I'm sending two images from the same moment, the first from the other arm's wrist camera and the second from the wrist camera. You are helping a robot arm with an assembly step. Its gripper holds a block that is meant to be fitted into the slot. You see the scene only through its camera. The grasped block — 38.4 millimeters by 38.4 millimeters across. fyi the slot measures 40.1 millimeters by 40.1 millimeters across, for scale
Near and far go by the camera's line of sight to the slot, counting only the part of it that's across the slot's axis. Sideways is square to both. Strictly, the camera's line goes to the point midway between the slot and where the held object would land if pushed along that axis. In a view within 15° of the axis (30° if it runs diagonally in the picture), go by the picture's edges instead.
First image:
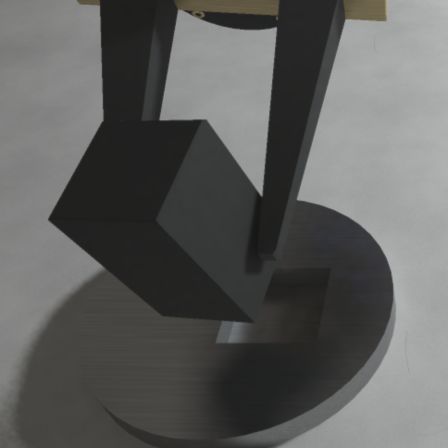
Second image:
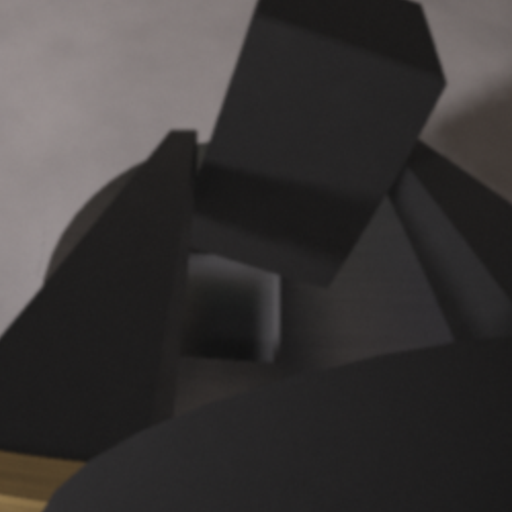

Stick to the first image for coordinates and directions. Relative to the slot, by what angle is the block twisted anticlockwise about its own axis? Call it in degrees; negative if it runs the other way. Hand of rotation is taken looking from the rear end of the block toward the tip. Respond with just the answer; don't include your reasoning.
-10

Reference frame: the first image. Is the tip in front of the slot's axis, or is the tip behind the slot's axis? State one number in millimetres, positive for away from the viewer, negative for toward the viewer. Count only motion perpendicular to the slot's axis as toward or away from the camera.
-4

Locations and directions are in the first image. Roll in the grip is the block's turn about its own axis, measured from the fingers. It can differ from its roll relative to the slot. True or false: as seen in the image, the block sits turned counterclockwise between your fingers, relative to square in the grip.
False

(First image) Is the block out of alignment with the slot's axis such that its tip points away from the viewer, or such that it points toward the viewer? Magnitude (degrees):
5° away

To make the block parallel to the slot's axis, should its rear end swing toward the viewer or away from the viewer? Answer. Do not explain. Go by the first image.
Away

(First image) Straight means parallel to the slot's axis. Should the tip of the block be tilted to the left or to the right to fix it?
The tip should be tilted to the left.

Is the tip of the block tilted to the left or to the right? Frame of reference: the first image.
The tip is tilted to the right.
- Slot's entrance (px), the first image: [275, 303]
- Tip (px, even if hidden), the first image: [226, 274]
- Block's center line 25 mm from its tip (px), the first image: [191, 237]
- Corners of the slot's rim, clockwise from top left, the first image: [239, 267], [331, 267], [316, 343], [215, 342]
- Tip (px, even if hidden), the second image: [261, 215]
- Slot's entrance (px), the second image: [210, 295]
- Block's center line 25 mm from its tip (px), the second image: [294, 143]
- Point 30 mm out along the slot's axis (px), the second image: [220, 241]
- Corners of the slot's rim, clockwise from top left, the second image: [148, 231], [279, 242], [279, 362], [131, 351]
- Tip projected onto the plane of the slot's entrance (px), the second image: [247, 268]
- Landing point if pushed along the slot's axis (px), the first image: [245, 322]
